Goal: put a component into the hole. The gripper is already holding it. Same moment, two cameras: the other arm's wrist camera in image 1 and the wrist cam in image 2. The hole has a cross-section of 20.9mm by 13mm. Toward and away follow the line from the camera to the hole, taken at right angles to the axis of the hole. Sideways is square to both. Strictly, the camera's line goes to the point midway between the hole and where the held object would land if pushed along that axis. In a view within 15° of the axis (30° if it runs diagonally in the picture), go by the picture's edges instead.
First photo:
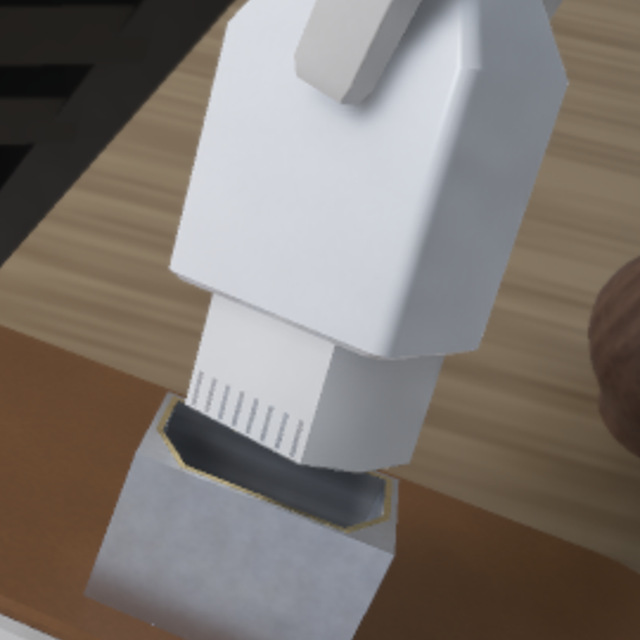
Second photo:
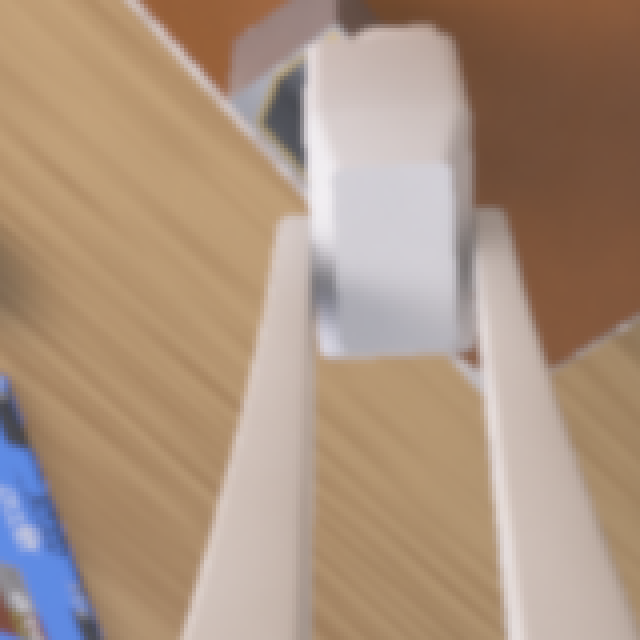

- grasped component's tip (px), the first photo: x=281, y=428
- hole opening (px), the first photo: x=271, y=466
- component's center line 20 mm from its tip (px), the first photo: x=339, y=226
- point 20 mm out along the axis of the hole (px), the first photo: x=356, y=271
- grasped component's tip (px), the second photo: x=382, y=115
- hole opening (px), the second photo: x=345, y=136
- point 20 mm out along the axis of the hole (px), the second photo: x=347, y=224
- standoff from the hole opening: 1.6 mm
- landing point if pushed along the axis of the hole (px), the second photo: x=381, y=108
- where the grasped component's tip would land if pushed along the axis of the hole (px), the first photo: x=275, y=442
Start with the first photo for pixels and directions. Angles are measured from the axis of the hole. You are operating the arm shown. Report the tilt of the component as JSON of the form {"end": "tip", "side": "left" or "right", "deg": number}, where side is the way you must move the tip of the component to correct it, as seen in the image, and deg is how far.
{"end": "tip", "side": "left", "deg": 7}
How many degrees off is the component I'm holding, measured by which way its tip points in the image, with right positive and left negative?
7°
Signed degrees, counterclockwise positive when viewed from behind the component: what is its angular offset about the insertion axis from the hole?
-35
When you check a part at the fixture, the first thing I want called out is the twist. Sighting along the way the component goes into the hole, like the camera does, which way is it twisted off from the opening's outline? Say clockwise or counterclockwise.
clockwise
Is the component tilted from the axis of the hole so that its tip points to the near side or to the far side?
near side
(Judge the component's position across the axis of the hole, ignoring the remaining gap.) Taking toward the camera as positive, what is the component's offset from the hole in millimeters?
-5.4 mm
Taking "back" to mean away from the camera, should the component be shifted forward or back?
forward
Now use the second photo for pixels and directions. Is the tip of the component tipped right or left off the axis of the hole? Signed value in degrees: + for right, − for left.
0
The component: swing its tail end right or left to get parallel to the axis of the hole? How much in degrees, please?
0°
